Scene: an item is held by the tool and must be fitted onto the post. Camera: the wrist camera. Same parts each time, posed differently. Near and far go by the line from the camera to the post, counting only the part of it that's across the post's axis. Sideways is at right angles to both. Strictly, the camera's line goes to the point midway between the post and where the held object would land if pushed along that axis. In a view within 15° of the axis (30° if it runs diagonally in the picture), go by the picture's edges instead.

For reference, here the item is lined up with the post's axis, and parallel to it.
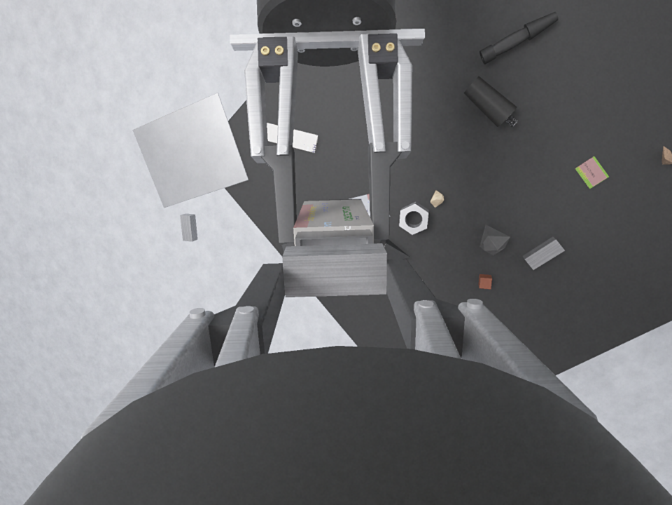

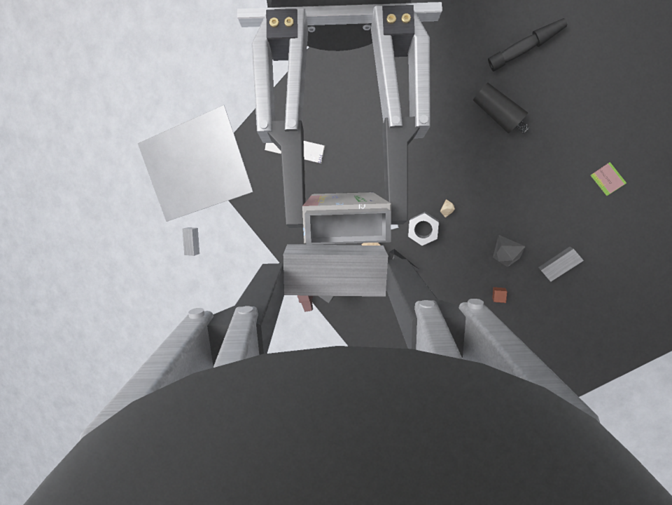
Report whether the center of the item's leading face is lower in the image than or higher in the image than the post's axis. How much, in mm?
Lower, 16.6 mm
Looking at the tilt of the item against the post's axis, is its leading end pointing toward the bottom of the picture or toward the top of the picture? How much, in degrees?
Up, 5°
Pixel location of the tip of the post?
x=348, y=228

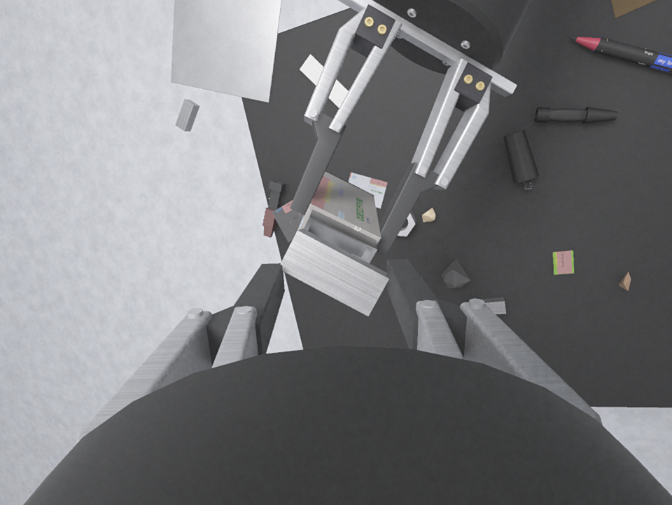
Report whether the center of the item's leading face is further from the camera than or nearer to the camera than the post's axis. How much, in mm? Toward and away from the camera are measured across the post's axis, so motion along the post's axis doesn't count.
Further, 0.2 mm
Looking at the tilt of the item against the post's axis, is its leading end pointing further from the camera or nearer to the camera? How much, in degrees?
Further, 17°
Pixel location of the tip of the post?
x=337, y=244

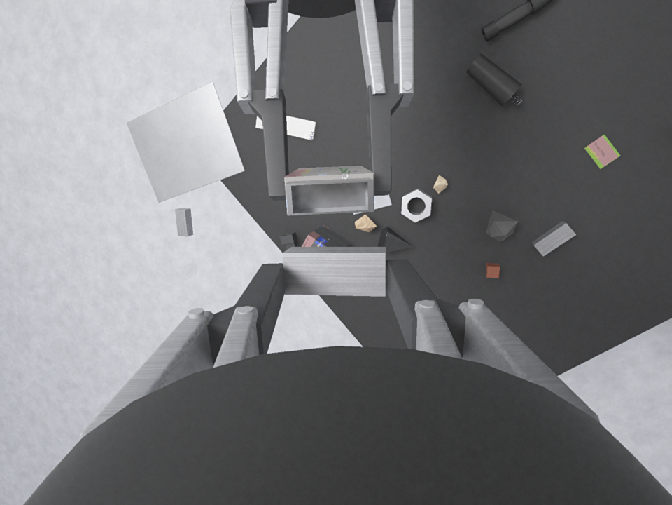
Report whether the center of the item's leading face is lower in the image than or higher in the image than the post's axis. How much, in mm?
Lower, 31.8 mm
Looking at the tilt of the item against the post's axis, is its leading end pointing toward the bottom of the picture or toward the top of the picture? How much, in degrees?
Down, 4°
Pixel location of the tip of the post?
x=330, y=197

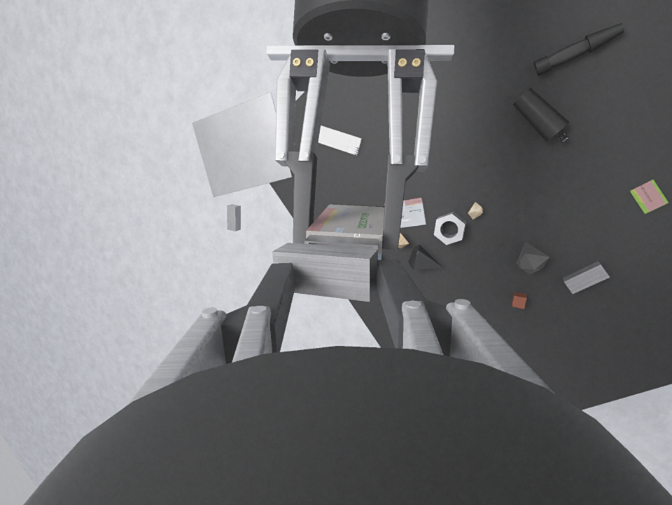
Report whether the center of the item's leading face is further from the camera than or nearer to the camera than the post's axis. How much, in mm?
Nearer, 5.2 mm
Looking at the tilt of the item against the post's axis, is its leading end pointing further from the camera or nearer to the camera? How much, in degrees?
Nearer, 4°
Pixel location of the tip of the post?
x=340, y=256

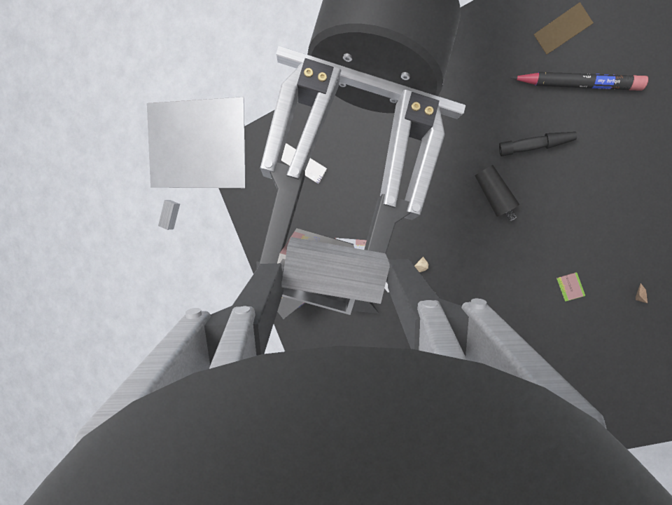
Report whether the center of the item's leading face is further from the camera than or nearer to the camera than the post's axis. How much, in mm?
Nearer, 15.3 mm
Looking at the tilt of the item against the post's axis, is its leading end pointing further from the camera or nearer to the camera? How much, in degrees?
Nearer, 5°
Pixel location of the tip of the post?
x=315, y=290

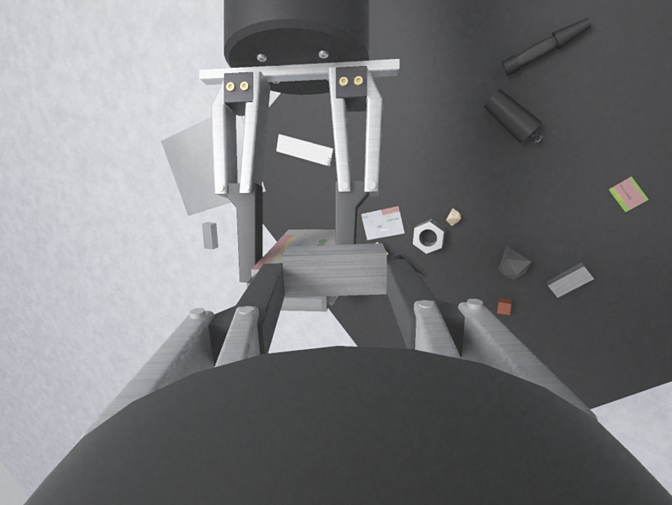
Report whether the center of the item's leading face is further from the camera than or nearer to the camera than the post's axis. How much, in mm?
Nearer, 29.1 mm
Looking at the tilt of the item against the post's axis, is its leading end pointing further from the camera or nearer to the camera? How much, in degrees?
Further, 3°
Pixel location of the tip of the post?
x=286, y=297

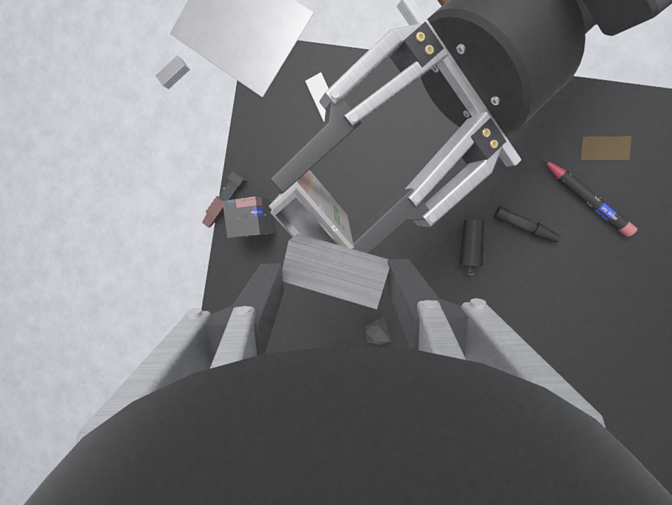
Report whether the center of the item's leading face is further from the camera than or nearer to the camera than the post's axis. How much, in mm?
Further, 12.5 mm
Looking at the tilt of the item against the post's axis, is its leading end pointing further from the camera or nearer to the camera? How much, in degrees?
Further, 2°
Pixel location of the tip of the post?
x=310, y=234
